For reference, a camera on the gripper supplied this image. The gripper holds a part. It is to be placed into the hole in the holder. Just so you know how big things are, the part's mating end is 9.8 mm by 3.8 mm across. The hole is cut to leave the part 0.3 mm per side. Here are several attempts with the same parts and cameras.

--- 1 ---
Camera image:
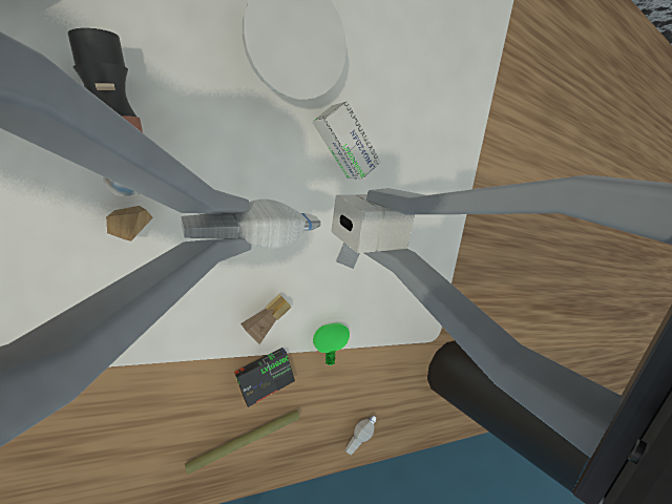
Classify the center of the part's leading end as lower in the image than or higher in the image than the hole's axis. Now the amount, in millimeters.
1.1 mm higher

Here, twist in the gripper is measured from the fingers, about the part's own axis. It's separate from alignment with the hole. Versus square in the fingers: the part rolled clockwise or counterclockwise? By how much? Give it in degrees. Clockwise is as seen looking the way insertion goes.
25.5 deg clockwise

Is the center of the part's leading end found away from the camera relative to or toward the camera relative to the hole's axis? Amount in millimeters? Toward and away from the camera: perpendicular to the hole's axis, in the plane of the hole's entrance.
2.2 mm away

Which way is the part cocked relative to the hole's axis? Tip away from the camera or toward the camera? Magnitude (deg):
0.1 deg toward

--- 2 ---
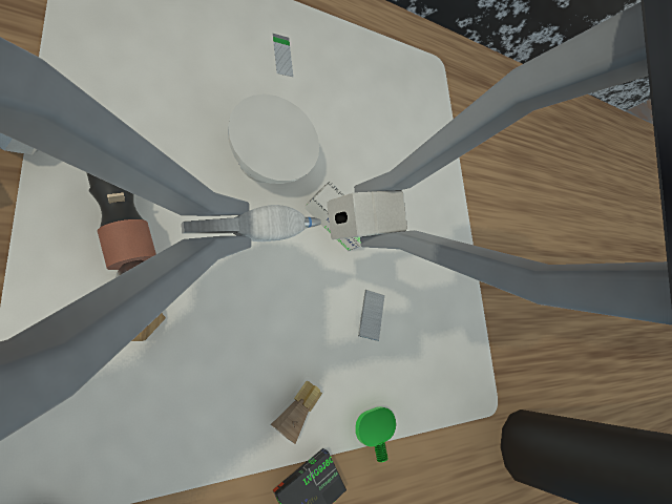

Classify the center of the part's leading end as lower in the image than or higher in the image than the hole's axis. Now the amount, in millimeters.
0.9 mm lower

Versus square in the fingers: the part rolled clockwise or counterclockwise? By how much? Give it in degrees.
3.7 deg counterclockwise

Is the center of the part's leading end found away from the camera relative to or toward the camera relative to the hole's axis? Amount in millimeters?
2.5 mm toward

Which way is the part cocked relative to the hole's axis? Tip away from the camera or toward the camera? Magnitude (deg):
0.1 deg toward

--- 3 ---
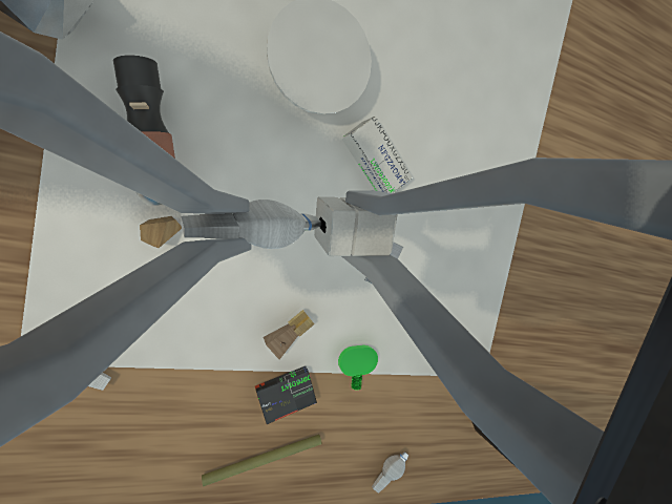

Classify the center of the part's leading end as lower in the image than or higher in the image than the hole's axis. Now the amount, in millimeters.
1.3 mm higher

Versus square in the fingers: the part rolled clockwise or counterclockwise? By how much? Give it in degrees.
25.0 deg clockwise

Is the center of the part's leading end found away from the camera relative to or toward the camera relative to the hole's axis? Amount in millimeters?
4.4 mm away

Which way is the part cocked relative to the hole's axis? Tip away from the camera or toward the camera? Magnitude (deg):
10.4 deg away

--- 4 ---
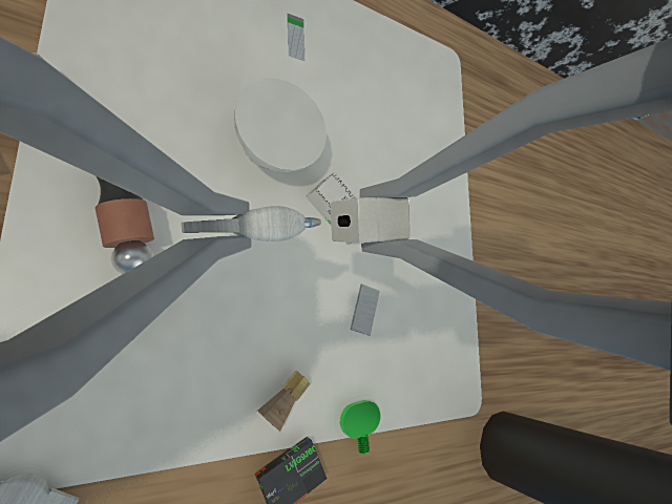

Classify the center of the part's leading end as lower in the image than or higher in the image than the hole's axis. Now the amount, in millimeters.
0.0 mm

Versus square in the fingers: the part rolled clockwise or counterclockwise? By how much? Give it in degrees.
0.0 deg

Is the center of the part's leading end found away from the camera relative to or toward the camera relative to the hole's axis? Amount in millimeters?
0.0 mm

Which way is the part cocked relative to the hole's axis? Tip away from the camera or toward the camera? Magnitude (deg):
0.0 deg
